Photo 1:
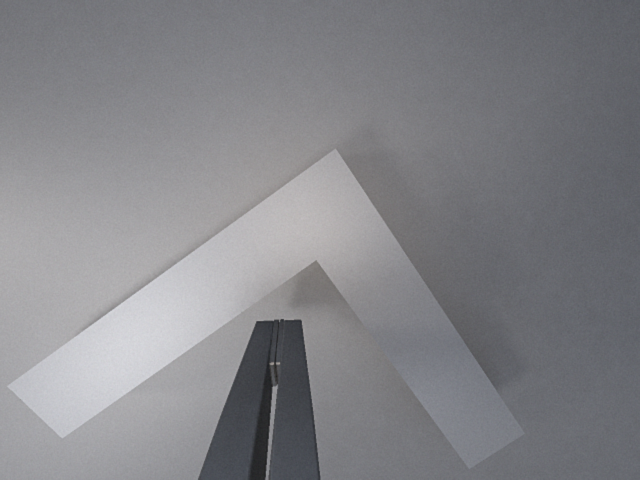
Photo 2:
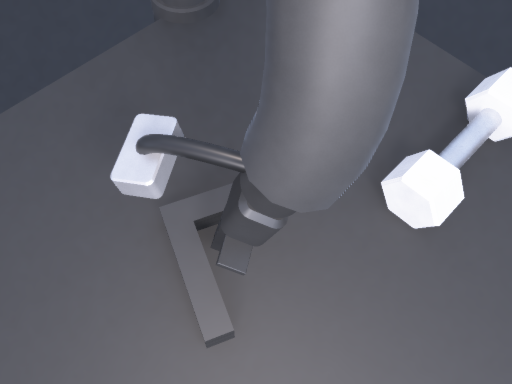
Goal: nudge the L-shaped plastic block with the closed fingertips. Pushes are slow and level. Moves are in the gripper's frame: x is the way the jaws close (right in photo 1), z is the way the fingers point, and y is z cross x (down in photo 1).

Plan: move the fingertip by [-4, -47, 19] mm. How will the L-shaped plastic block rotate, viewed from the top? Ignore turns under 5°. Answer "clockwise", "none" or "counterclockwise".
clockwise

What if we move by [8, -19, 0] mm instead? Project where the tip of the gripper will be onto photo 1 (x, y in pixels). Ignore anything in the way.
[301, 290]
